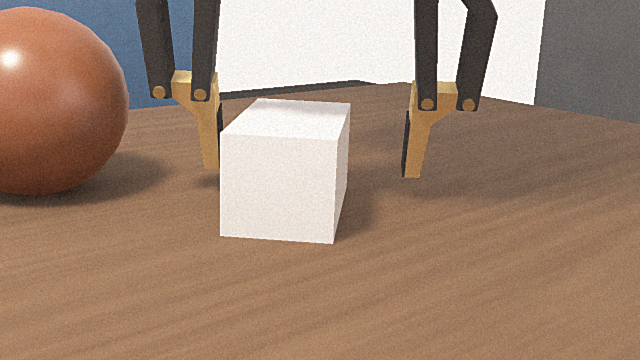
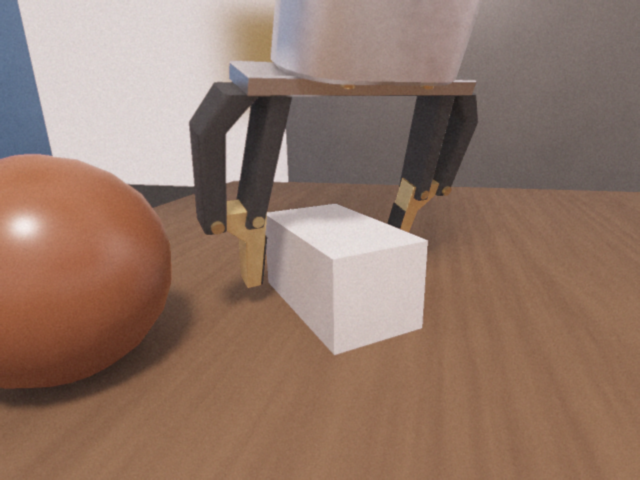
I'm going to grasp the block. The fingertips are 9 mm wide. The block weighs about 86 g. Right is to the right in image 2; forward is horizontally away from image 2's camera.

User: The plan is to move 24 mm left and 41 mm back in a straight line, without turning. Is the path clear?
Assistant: No.
